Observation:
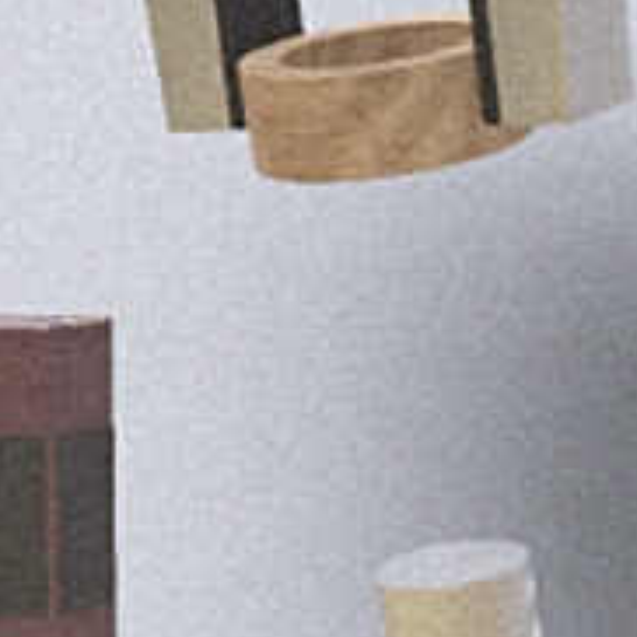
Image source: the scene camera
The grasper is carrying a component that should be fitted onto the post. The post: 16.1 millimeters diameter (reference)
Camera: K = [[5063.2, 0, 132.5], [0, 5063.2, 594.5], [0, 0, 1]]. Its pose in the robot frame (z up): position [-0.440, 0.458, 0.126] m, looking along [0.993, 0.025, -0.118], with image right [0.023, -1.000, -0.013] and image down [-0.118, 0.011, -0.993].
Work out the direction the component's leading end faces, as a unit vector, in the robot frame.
[0.16, -0.14, -0.98]
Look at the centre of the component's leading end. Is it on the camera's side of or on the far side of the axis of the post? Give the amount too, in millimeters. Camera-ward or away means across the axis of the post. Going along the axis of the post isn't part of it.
Far side, 1 mm
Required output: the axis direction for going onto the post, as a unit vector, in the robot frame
[0.16, -0.15, -0.98]
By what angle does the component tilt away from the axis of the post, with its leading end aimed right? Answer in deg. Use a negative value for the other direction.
0
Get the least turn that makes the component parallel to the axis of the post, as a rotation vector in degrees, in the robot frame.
[0, 0, 0]
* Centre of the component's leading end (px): (394, 148)
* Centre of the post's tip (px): (451, 564)
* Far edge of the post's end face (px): (447, 543)
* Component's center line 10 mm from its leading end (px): (380, 51)
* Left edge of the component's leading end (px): (254, 169)
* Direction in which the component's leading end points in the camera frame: [0.16, 0.95, 0.27]
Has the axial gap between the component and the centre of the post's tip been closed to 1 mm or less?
No
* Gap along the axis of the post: 44 mm
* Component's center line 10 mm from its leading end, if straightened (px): (380, 51)
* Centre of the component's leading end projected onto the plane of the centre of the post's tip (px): (457, 560)
